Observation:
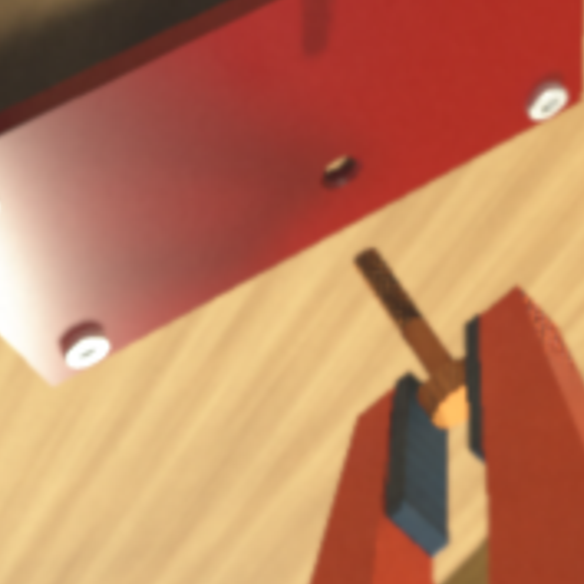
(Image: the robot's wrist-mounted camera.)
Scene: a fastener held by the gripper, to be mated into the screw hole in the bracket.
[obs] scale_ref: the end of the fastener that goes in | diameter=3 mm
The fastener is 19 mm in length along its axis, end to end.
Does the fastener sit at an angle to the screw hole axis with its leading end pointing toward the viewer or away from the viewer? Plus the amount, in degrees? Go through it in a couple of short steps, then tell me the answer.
If it were straight, the fastener would be seen about 63° from end-on
It's seen about 59° from end-on
Its back end leans 63 - 59 = 4° toward the viewer, so its leading end points away from the viewer
So: 4 deg away
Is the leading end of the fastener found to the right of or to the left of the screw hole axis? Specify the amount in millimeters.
2.7 mm left
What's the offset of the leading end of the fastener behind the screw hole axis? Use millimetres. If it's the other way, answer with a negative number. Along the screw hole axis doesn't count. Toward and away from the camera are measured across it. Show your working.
Leading end at (365,257), screw hole at (341,172)
Gap along the axis ≈ 12.4 mm
Pushed straight in, it lands at (307,166)
Its miss has a component of 23.2 px toward the viewer
Scale that way ≈ 4.94 px/mm
Offset = 23.2 / 4.94 = 4.7 mm
So: -4.7
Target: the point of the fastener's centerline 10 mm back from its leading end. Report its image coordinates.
(415,330)
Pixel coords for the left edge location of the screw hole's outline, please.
(325,182)
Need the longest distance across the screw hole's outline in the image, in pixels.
38
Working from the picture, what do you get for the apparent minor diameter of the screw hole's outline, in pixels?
19
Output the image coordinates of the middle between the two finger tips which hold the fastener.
(455,365)
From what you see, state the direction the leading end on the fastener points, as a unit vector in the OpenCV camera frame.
[-0.54, -0.73, 0.42]
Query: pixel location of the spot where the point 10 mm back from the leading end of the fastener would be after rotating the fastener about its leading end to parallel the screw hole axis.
(414,334)
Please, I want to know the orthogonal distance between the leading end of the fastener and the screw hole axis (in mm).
5.4
